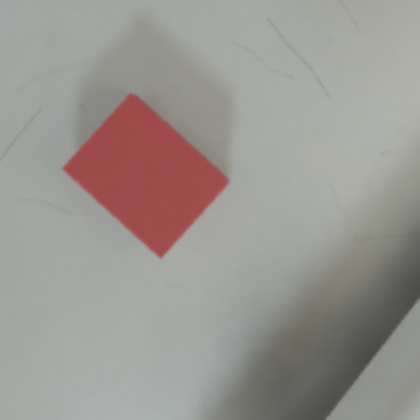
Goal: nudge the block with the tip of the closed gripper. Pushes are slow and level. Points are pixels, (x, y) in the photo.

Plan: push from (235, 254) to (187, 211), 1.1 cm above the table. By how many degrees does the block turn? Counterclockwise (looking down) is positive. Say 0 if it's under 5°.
0
